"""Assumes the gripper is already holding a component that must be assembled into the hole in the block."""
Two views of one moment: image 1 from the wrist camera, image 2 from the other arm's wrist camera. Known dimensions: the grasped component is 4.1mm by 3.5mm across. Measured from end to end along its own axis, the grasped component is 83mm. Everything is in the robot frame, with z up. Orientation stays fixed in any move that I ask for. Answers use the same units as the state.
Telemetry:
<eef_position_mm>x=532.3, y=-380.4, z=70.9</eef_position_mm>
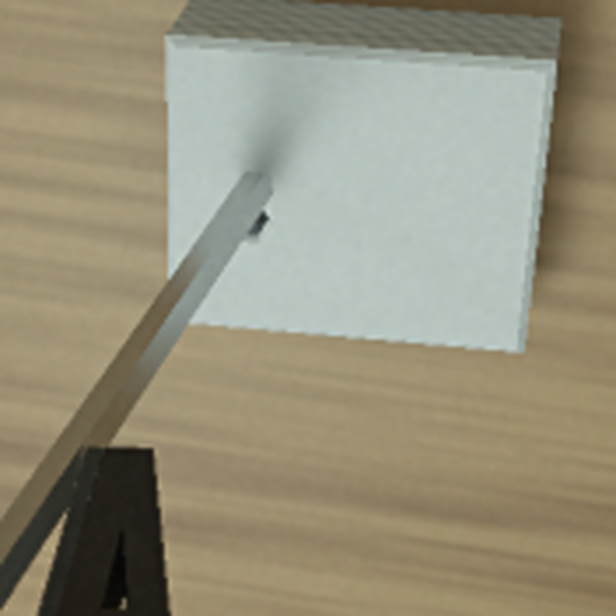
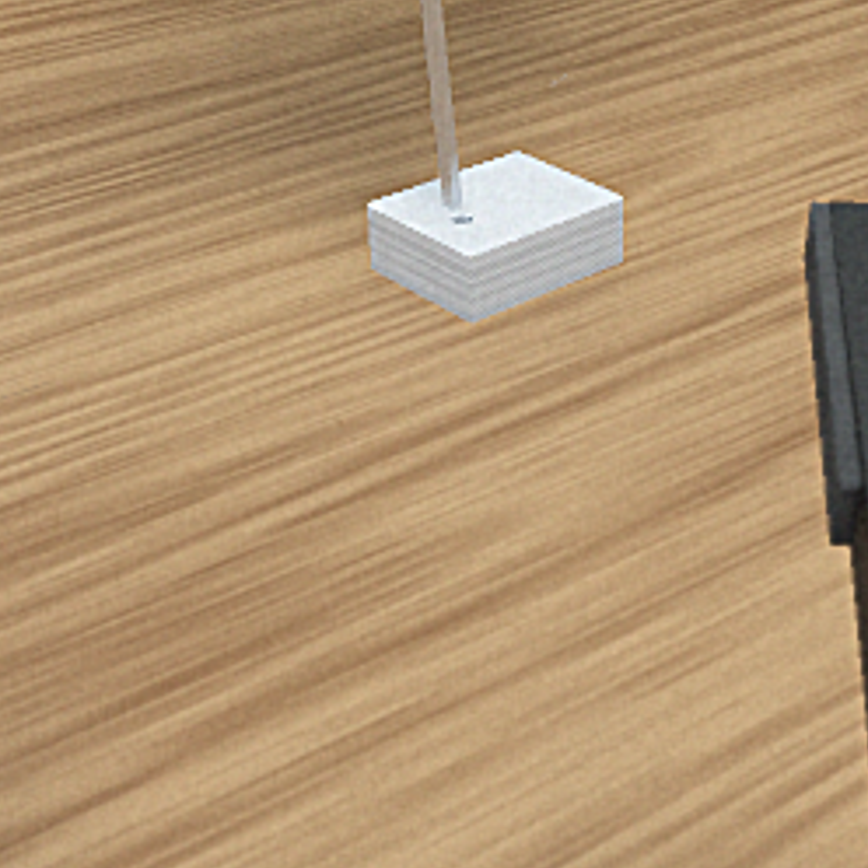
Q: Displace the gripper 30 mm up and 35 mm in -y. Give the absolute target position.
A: x=532.3, y=-415.4, z=100.9
